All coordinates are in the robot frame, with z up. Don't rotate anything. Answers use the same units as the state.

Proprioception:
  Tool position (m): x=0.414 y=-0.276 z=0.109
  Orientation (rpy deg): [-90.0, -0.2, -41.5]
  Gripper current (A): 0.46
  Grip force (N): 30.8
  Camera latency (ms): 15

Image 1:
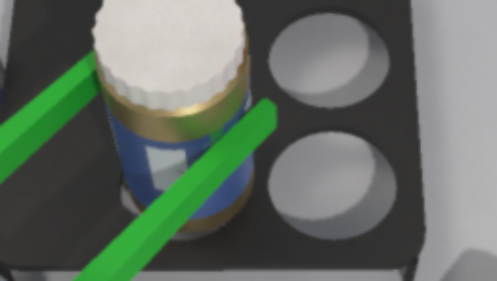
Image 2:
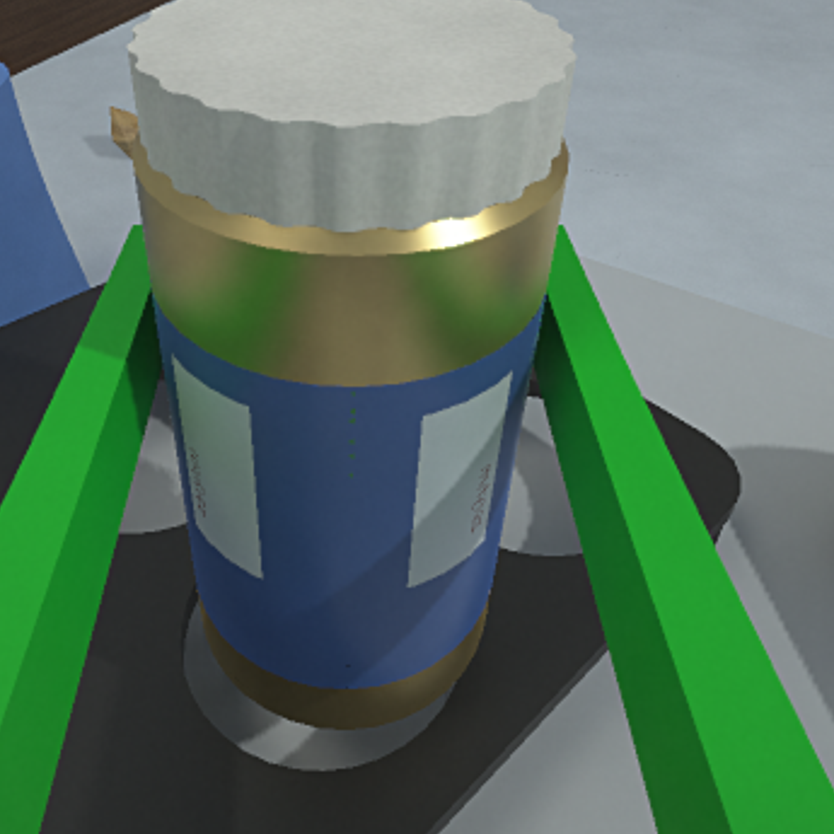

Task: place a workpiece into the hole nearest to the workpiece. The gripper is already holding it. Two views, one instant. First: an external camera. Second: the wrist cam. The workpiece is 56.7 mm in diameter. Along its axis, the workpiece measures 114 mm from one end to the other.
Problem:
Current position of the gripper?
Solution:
x=0.414 y=-0.276 z=0.109
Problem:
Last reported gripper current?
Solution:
0.46 A
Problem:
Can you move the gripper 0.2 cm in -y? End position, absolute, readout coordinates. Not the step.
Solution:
x=0.414 y=-0.278 z=0.109
